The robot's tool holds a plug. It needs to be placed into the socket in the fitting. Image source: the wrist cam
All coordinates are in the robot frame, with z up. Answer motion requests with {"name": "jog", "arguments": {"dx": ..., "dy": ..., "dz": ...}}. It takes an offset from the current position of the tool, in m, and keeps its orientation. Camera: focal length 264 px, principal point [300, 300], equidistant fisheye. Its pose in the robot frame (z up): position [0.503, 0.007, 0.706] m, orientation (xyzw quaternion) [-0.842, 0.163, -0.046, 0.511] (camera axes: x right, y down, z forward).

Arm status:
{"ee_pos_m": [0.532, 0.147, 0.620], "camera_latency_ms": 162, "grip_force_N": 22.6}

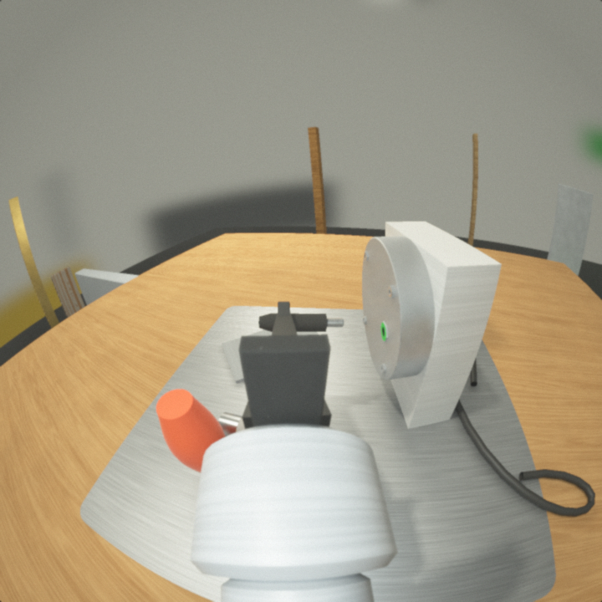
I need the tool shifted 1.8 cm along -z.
{"name": "jog", "arguments": {"dx": 0.000, "dy": 0.000, "dz": -0.018}}
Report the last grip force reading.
22.6 N
